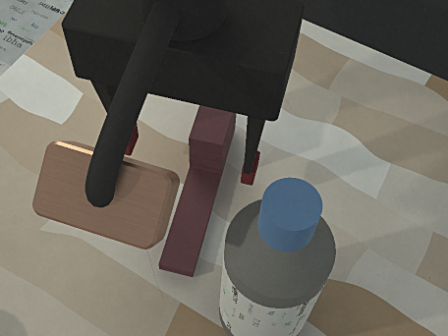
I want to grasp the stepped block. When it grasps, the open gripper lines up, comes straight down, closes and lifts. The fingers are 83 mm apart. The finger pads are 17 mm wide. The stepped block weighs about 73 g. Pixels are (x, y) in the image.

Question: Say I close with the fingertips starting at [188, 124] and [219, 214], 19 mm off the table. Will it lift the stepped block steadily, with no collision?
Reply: No.
